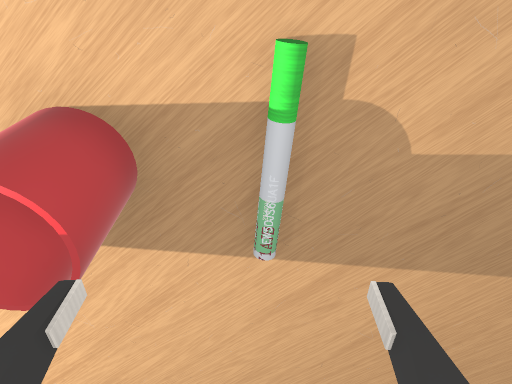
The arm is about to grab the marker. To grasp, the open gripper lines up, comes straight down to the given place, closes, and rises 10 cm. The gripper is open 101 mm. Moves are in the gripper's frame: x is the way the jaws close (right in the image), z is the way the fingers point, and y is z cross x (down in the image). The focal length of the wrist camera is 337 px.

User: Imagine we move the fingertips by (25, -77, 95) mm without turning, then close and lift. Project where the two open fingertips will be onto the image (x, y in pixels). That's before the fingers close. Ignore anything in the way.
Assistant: (181, 20) and (393, 22)

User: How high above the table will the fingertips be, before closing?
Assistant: 11 mm

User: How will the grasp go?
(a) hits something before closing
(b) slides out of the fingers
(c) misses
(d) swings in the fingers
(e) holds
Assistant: c
